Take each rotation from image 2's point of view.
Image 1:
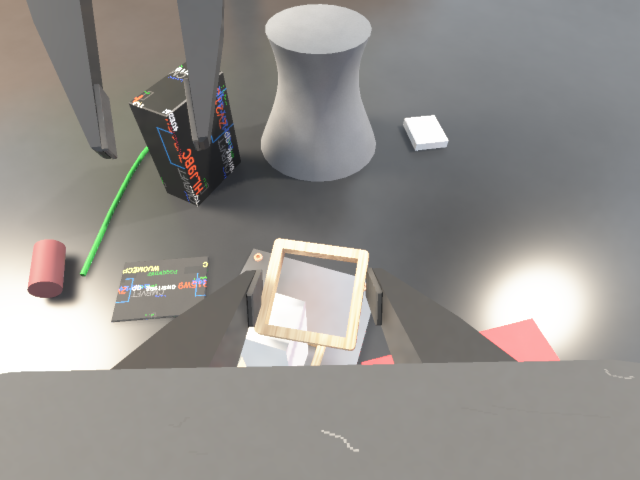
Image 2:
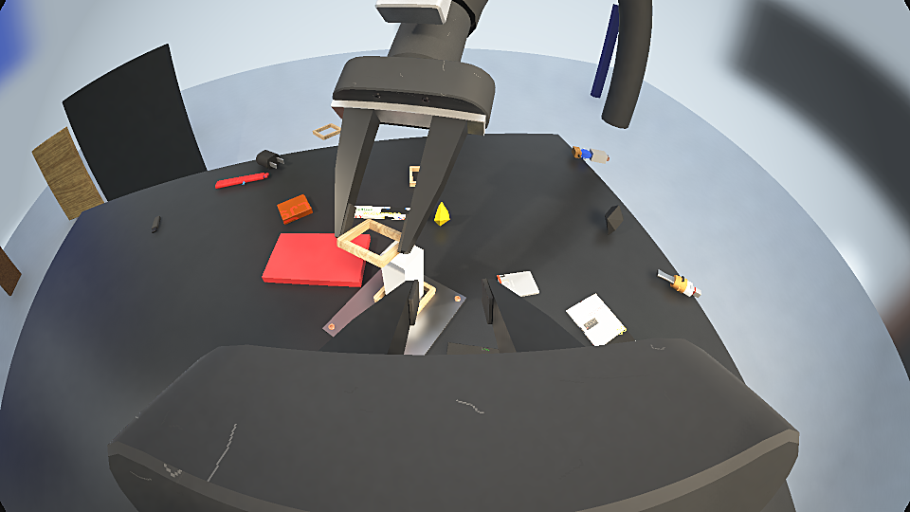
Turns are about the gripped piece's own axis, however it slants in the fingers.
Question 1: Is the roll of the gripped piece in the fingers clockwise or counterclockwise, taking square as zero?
clockwise
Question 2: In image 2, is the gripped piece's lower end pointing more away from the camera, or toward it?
away
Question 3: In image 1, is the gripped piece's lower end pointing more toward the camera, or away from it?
away
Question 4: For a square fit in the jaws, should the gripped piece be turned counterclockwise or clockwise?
counterclockwise
